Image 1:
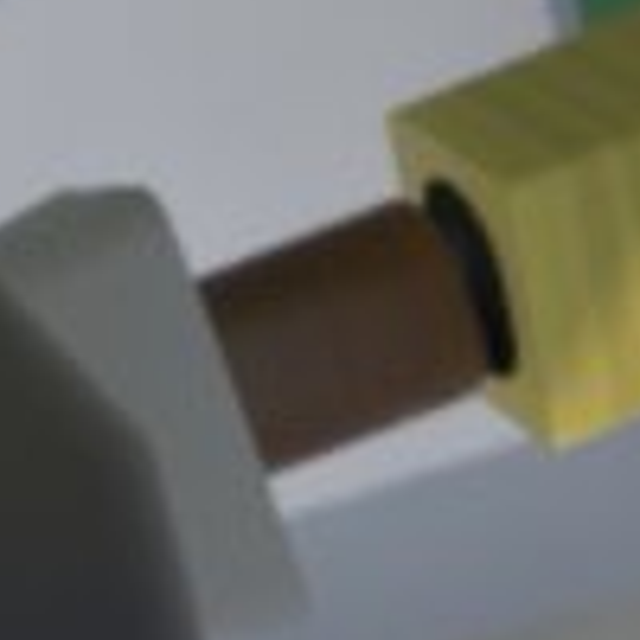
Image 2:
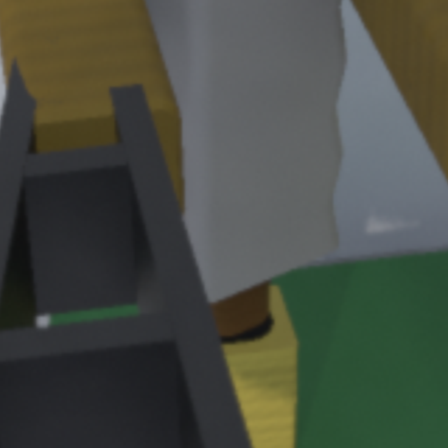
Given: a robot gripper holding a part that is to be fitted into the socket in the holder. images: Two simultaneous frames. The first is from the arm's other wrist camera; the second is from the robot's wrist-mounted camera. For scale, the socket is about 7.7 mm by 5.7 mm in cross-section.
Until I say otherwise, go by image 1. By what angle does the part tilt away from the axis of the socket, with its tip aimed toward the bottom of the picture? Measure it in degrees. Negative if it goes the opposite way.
0
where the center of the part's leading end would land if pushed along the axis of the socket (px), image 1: [470, 281]

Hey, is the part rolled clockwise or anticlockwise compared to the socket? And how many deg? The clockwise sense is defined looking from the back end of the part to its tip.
anticlockwise, 21°

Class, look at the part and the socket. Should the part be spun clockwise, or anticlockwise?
clockwise
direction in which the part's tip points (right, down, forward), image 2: [0.07, 0.86, 0.51]
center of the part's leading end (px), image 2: [231, 313]

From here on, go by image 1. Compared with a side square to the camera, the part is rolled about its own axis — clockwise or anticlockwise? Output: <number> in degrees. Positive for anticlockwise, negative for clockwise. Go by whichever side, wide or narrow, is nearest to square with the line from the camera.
-9
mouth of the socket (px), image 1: [469, 279]
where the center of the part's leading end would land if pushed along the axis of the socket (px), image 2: [231, 322]
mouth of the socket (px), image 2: [232, 321]
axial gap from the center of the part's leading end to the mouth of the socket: 0.12 cm
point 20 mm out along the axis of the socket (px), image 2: [231, 149]
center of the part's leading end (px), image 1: [438, 295]
